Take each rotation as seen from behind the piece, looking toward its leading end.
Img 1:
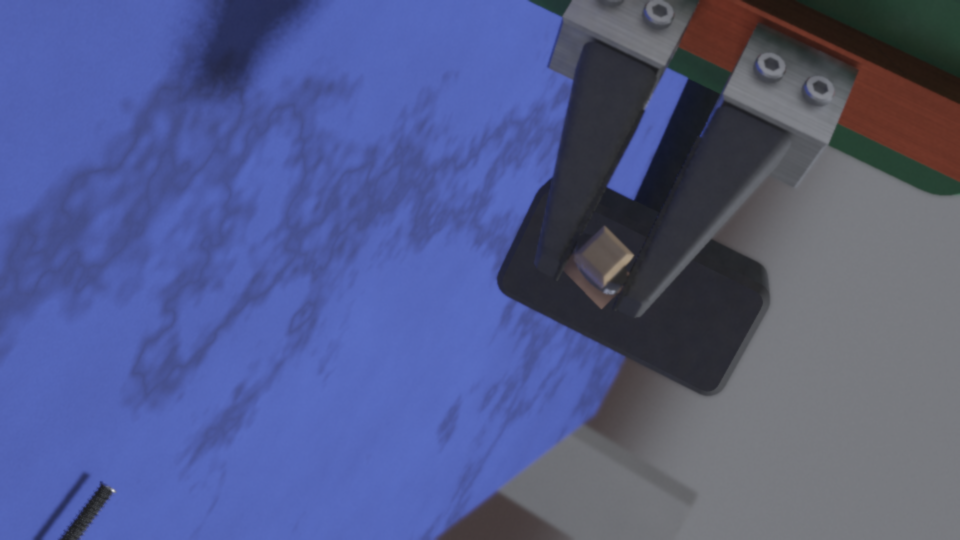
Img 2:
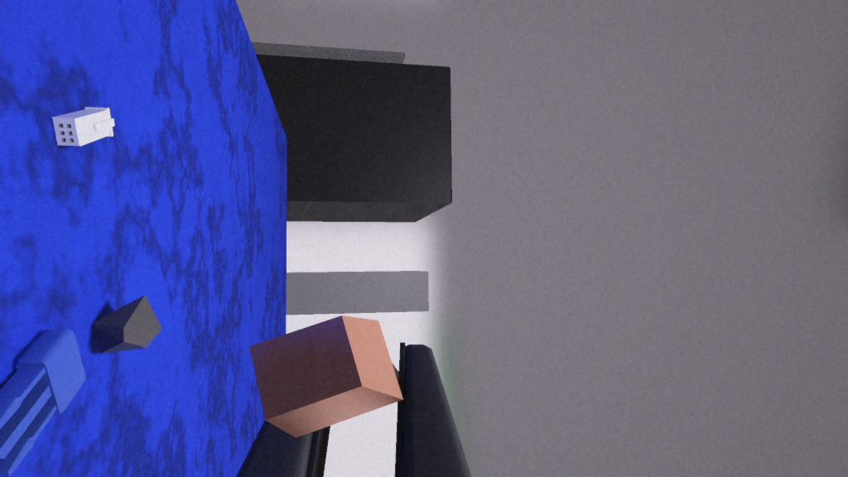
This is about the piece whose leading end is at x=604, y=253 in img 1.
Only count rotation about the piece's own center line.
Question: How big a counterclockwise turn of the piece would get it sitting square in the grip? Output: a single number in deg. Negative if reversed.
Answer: -19
